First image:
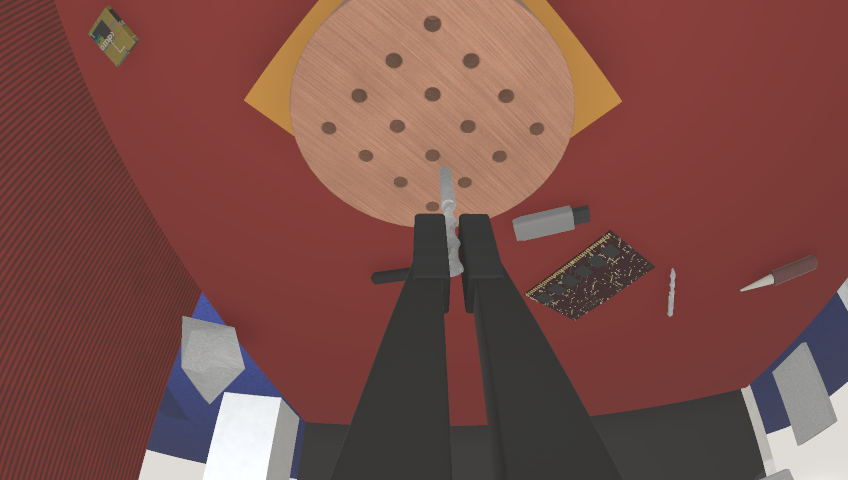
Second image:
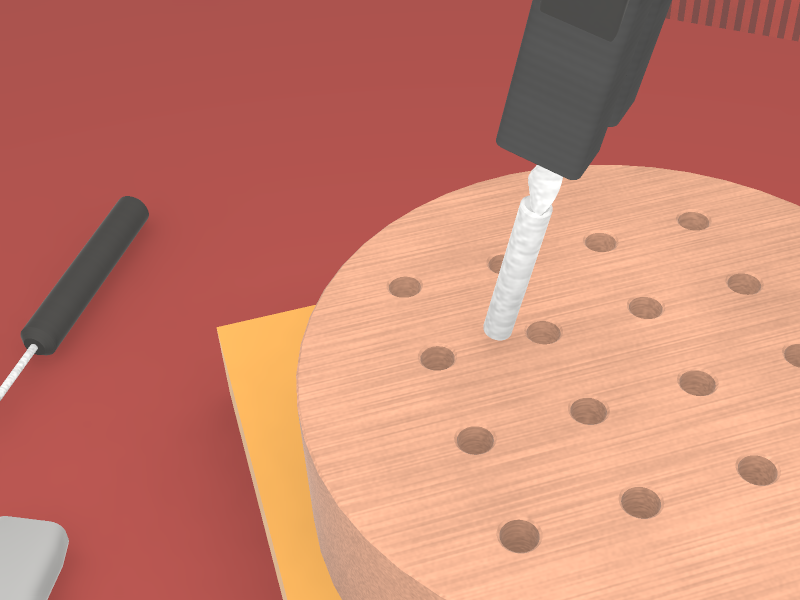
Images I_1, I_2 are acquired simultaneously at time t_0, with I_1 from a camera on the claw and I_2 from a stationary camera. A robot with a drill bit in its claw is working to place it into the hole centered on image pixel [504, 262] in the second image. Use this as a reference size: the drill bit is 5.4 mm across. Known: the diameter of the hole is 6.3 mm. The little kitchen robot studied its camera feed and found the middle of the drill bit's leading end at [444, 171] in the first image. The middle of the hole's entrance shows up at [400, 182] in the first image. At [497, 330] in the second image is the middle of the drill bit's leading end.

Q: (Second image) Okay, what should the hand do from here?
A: Tilt the drill bit's tail end 11 degrees left and 6 degrees farther from the camera, pivoting on its leading end. Move the drill bit 1.1 mm right and 21.4 mm farther from the camera. Then guide it straight in.
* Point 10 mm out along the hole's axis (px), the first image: [399, 196]
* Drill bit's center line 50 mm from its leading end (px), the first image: [451, 230]
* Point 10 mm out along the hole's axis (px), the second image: [505, 223]
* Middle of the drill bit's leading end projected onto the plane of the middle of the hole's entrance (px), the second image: [496, 337]
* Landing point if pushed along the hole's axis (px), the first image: [444, 169]
